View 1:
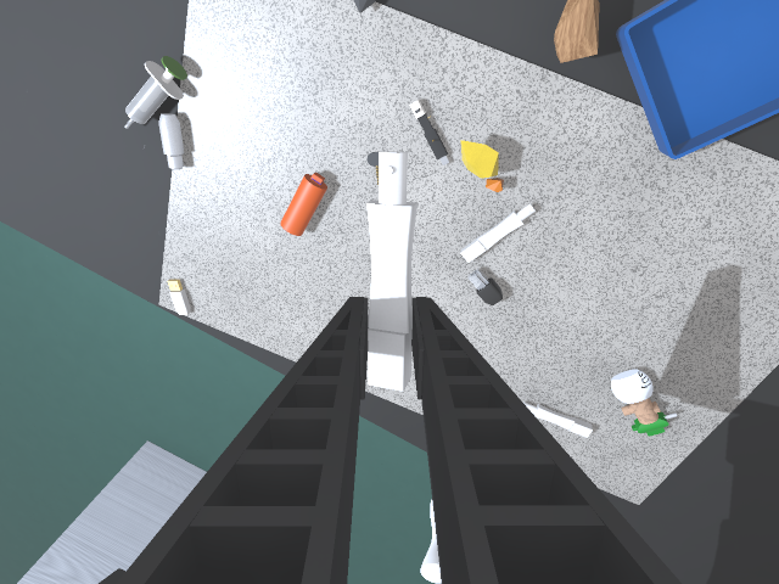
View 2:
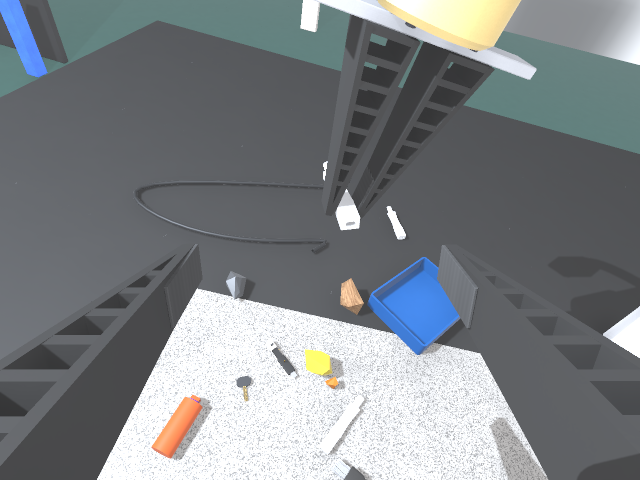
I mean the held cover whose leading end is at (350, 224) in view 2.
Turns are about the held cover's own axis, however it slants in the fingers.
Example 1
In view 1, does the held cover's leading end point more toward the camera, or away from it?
away

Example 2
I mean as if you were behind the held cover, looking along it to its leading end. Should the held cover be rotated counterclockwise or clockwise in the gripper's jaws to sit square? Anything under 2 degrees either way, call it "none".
counterclockwise

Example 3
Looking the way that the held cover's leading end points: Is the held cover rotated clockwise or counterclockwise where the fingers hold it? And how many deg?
18.4 degrees clockwise

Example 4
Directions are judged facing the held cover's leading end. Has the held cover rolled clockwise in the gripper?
no
